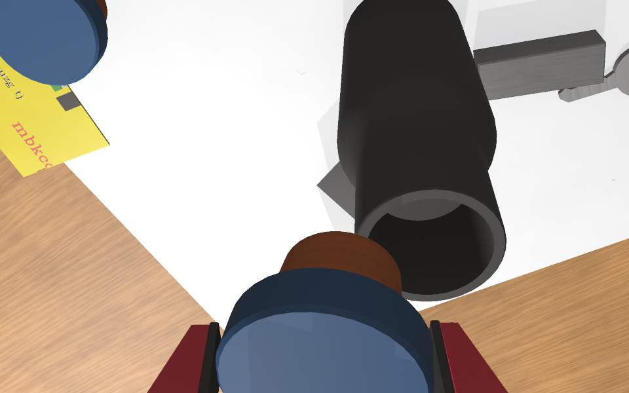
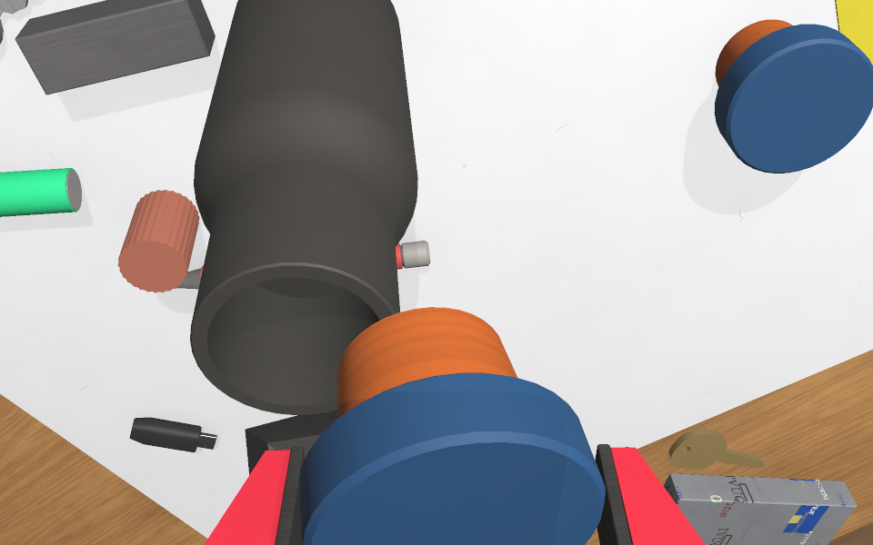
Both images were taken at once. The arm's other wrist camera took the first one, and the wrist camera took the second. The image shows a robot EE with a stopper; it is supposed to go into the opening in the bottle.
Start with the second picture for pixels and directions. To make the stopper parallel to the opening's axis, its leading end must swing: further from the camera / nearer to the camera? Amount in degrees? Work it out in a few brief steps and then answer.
Leading end at x=422, y=369
30 mm back along its center line: x=455, y=518
If it were straight, that would be at x=436, y=517
The difference has a component of 3.3 px further from the camera
At about 4.14 px/mm, that's 3.3 / 4.14 = 0.8 mm
Its tail end leans asin(0.8 / 30) = 2° that way, so its leading end points nearer to the camera
Final answer: 2° further
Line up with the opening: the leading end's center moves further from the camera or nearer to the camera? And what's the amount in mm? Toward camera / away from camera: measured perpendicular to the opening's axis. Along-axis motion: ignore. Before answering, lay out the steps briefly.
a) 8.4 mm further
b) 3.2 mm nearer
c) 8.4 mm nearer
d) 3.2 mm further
The second picture: leading end at x=422, y=369, opening at x=297, y=345
The first picture: leading end at x=341, y=278, opening at x=429, y=249
Let g be the gap along the axis, d the offset away from the second picture's camera, and s the offset to the right in the second picture
s ≈ 21.8 mm
In the second picture it looks 3.0 mm out along the axis: 0.69 g + 0.72 d - 0.07 s = 3.0
In the first picture it looks 4.7 mm out along the axis: 0.66 g - 0.73 d - 0.19 s = 4.7
Solving: g = 9.9 mm, d = -3.2 mm
Final answer: d
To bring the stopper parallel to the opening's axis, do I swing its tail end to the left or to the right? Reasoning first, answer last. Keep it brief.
Leading end at x=422, y=369
30 mm back along its center line: x=455, y=518
If it were straight, that would be at x=436, y=517
The difference has a component of 19.1 px to the right
At about 6.85 px/mm, that's 19.1 / 6.85 = 2.8 mm
Its tail end leans asin(2.8 / 30) = 5° that way, so its leading end points to the left
Final answer: Left
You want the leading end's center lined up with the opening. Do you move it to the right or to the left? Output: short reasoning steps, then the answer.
Leading end at x=422, y=369, opening at x=297, y=345
Gap along the axis ≈ 9.8 mm
Pushed straight in, it lands at x=418, y=330
Its miss has a component of 121.0 px to the right
Scale that way ≈ 5.55 px/mm
Offset = 121.0 / 5.55 = 21.8 mm
Final answer: Left
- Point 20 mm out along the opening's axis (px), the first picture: x=437, y=307
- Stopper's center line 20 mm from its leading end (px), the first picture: x=329, y=340
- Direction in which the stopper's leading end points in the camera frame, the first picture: [0.16, -0.56, 0.82]
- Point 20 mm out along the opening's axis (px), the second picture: x=292, y=430
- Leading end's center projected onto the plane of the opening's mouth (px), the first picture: x=342, y=252
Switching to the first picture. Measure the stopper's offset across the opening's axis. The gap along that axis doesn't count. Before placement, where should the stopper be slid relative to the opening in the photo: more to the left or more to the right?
It should be slid more to the right.
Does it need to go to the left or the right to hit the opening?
right
